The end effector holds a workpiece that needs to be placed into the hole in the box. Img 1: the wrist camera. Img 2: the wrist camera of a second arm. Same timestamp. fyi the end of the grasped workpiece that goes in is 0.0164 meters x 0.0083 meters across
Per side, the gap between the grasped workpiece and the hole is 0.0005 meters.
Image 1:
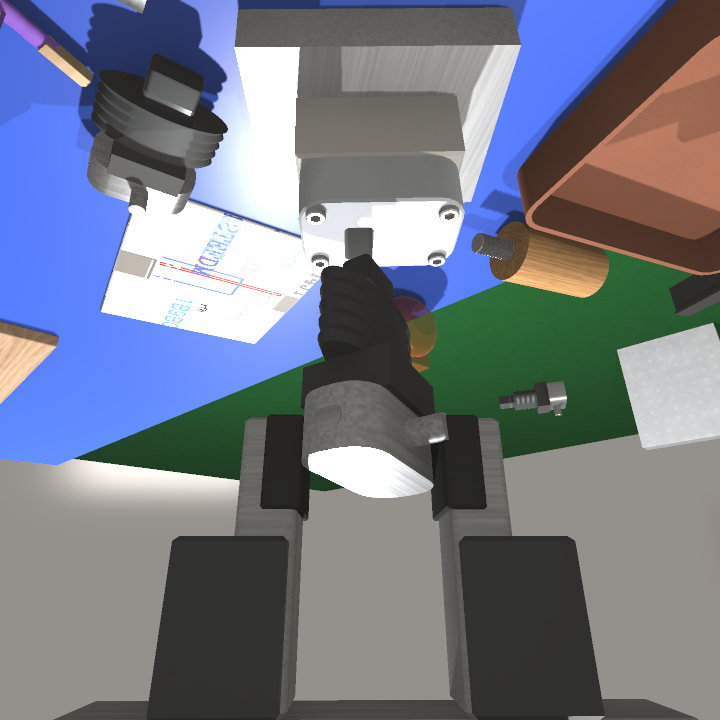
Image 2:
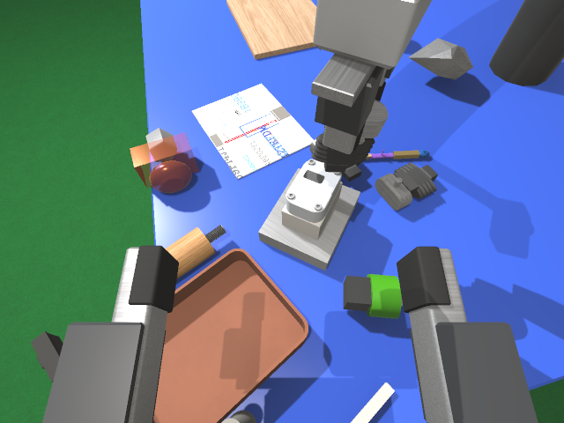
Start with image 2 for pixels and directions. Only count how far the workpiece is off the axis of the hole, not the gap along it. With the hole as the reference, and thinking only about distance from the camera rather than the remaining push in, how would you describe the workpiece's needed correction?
Further from the camera
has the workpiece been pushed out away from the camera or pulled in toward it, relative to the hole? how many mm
pulled in toward the camera, 6.4 mm
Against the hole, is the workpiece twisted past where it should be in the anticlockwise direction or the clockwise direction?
anticlockwise
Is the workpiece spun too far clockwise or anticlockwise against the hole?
anticlockwise
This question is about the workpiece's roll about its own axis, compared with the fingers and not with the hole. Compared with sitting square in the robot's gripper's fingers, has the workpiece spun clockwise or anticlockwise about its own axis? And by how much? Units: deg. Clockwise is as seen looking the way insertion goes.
31 deg anticlockwise
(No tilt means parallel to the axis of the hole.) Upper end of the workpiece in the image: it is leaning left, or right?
right
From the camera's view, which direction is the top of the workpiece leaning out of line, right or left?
Right
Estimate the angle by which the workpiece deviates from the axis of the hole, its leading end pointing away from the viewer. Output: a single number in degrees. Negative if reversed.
0
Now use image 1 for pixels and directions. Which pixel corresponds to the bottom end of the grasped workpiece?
x=368, y=273
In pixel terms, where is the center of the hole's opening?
x=358, y=244
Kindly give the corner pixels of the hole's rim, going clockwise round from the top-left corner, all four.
x=344, y=227, x=374, y=227, x=371, y=259, x=345, y=259
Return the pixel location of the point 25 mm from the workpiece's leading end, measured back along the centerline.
x=369, y=348
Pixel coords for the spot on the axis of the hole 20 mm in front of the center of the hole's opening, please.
x=361, y=296
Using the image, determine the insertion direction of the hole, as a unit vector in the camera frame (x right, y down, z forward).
[-0.04, -0.92, 0.39]
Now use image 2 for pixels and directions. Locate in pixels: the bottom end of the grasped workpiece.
x=334, y=168
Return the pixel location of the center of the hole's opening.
x=314, y=176
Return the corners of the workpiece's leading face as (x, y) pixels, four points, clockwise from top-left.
x=324, y=163, x=343, y=164, x=344, y=172, x=325, y=171
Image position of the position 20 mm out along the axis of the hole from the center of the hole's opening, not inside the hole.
x=315, y=161
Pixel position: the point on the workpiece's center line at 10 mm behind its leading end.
x=337, y=159
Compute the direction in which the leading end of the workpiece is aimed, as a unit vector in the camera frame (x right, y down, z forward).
[-0.12, 0.50, 0.86]
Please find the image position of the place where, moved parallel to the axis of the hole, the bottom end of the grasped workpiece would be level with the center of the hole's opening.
x=331, y=185
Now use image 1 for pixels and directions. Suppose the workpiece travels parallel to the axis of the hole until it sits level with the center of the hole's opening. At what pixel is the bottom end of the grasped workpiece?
x=365, y=211
